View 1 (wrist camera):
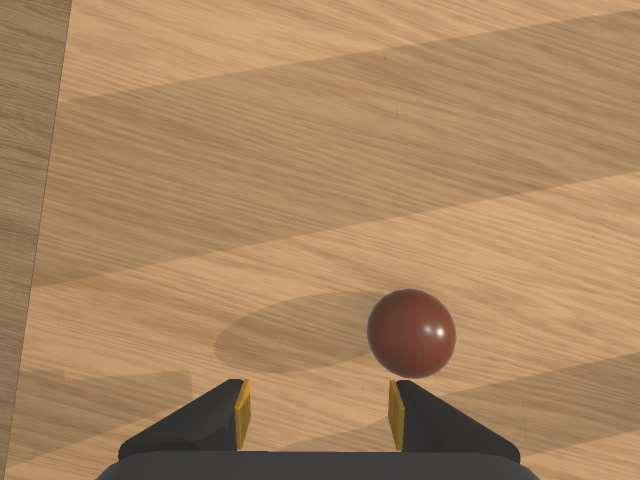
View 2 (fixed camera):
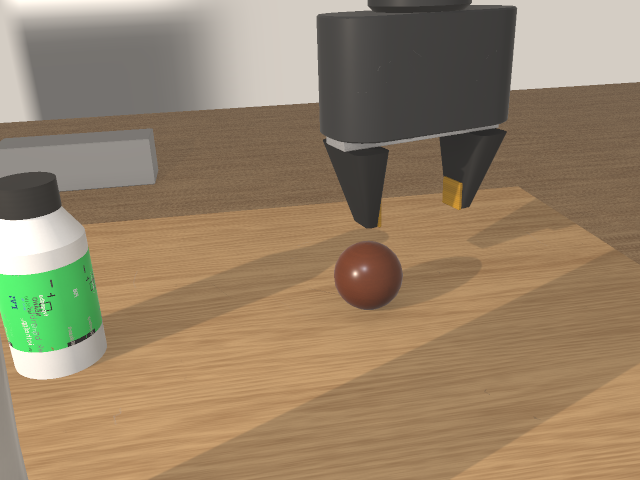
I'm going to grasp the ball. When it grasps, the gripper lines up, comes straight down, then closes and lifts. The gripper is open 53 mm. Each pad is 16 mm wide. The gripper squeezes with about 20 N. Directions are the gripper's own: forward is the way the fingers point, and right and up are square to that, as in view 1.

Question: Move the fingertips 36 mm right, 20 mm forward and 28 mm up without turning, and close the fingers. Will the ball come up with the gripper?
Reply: Yes

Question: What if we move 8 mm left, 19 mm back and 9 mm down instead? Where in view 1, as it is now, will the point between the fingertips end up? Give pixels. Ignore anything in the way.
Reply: (296, 458)
